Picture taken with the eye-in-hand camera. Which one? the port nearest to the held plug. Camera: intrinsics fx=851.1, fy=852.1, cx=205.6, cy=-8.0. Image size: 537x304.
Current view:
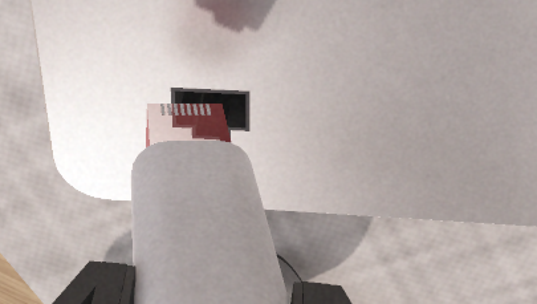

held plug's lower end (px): [183, 121]
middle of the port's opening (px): [210, 109]
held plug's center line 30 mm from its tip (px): [201, 241]
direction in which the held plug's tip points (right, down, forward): [-0.10, -0.35, 0.93]
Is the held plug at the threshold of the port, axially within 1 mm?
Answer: no
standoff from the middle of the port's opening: 10.7 mm
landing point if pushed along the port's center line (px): [192, 82]
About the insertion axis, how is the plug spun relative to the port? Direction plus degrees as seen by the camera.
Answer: CW 5°
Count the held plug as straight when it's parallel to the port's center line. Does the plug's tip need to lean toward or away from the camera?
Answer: It needs to lean toward the camera.
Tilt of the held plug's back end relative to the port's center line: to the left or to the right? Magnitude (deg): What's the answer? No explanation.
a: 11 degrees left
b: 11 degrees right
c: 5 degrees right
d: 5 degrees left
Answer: b
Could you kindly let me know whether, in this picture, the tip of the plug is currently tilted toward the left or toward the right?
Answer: The tip is tilted toward the left.
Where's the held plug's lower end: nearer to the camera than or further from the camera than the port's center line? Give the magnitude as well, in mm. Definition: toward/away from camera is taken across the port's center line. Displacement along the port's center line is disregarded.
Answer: nearer, 4.8 mm
